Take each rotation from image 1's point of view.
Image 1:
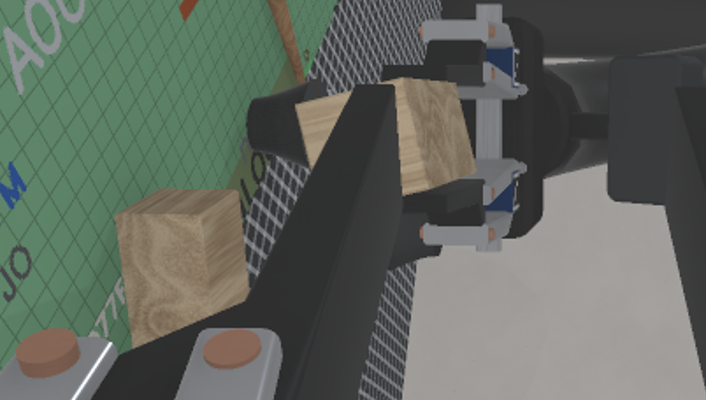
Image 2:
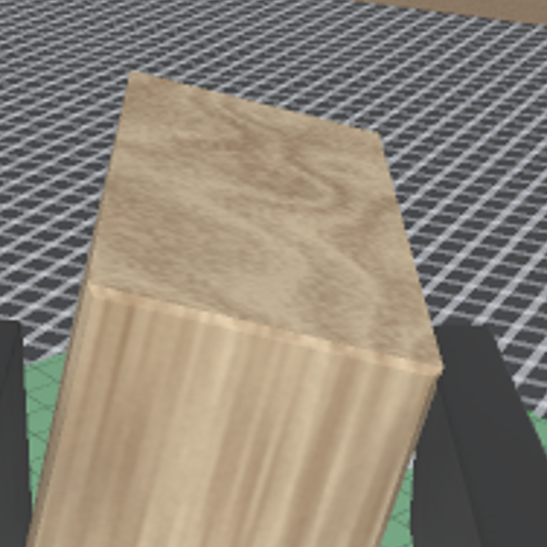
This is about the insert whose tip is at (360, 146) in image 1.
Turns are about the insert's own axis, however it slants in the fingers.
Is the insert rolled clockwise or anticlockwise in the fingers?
anticlockwise
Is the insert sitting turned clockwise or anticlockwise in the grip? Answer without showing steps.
anticlockwise
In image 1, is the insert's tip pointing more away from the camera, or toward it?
toward
